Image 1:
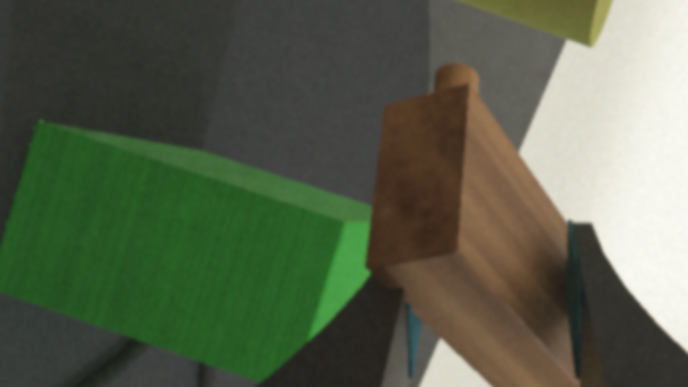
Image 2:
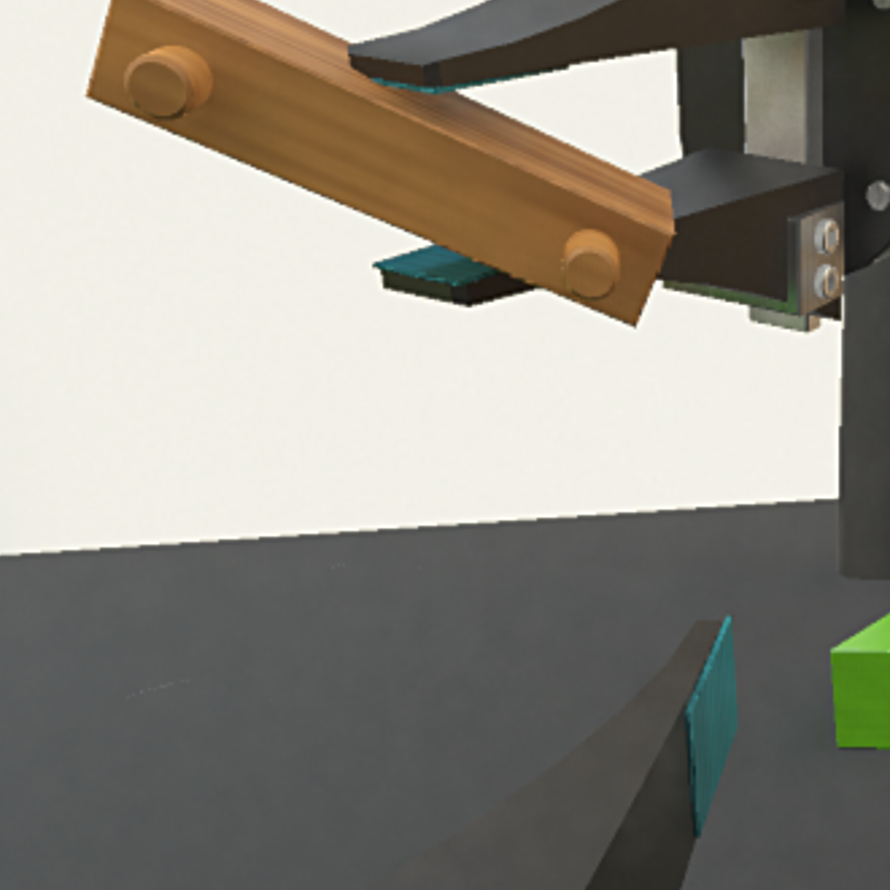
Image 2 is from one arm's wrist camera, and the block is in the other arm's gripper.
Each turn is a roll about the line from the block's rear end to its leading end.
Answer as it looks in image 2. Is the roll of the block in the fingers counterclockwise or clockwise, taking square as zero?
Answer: Clockwise
